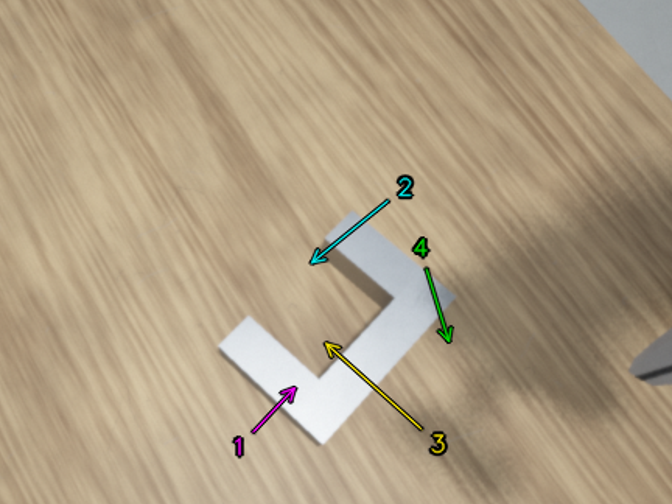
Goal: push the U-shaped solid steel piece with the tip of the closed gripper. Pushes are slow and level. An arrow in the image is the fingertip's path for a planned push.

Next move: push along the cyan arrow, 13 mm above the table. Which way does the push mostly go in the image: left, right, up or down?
left

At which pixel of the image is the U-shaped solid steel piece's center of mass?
(345, 336)

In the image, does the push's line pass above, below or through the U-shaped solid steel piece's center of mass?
Above it

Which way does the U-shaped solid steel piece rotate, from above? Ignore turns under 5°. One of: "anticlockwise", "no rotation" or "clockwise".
anticlockwise
